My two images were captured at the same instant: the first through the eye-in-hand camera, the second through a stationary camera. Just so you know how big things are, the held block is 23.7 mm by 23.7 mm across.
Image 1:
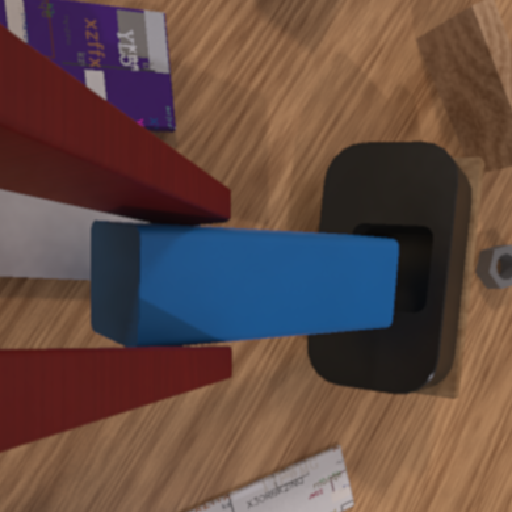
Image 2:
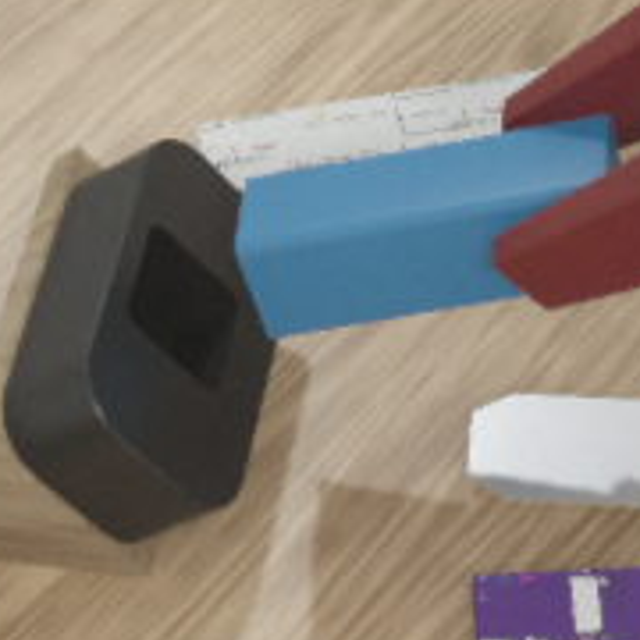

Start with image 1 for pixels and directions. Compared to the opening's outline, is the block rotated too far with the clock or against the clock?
with
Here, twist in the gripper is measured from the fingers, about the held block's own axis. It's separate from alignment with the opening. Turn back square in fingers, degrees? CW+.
-12°
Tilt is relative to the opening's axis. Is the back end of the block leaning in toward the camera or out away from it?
away
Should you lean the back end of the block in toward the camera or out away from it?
toward
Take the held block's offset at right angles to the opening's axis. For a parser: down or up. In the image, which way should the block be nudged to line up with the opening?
up
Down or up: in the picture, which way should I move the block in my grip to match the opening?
up
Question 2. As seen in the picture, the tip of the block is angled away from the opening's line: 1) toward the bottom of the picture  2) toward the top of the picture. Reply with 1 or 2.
2
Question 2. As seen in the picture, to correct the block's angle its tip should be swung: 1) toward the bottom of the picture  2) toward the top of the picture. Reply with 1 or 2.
1
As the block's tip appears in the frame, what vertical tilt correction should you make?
Tip tilted down
